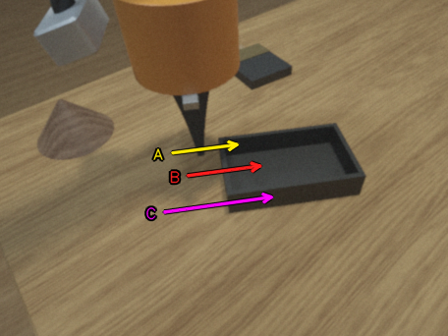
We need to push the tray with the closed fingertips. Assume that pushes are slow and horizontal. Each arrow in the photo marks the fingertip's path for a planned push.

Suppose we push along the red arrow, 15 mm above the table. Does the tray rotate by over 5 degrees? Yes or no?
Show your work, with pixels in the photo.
The push goes from (188, 175) to (259, 166).
In the photo, it goes mostly right.
The center of mass is at (285, 168). Projected to the push's height, it's at (286, 162).
The push's line passes through the center of mass.
Pushing right, through the center of mass, slides it with almost no turn.
Answer: No
